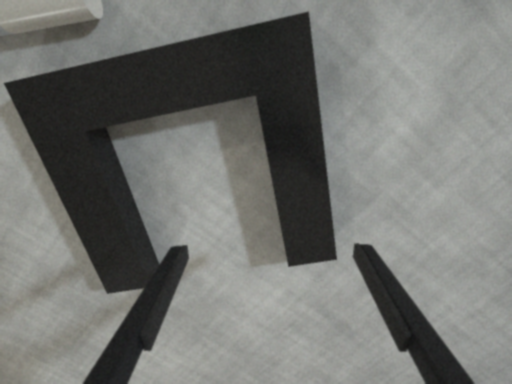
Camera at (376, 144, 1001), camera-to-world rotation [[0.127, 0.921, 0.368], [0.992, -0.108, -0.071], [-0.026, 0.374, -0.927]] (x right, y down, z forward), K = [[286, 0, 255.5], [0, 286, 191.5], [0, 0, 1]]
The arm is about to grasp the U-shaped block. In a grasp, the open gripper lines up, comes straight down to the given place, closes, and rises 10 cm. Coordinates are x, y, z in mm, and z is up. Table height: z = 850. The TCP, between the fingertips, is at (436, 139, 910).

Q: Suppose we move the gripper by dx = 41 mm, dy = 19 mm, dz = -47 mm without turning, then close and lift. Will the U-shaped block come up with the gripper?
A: No
